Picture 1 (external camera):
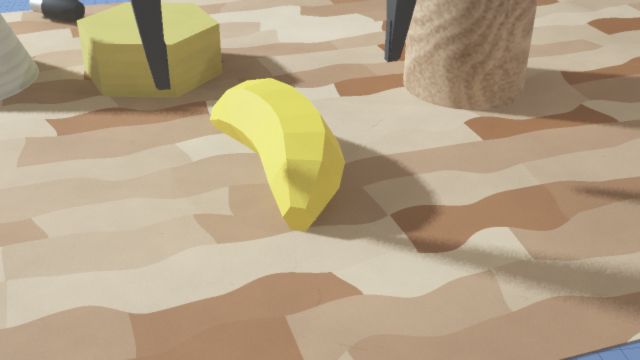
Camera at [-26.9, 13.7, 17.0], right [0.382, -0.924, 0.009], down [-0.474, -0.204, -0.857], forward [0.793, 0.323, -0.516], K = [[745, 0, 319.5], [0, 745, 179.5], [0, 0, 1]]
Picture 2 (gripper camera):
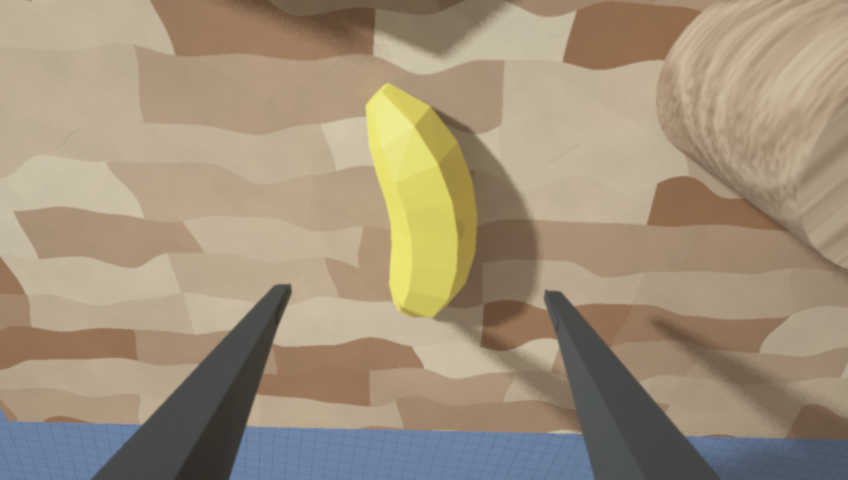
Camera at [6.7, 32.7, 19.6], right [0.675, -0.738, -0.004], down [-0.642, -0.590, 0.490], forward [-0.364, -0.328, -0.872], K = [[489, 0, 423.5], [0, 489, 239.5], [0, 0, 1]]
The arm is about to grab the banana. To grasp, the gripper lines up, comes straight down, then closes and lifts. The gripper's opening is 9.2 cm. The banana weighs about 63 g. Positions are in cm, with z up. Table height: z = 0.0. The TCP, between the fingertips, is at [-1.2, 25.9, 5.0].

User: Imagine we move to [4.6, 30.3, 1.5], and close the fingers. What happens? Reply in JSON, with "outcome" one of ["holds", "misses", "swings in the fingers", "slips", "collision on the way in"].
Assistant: {"outcome": "misses"}

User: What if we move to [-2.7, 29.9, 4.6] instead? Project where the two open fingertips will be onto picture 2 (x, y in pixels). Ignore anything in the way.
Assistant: [177, 244] and [435, 251]

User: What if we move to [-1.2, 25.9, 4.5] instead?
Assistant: [294, 281] and [541, 287]

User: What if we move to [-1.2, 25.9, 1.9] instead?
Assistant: [309, 246] and [528, 251]

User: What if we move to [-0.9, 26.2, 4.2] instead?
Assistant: [294, 267] and [541, 273]
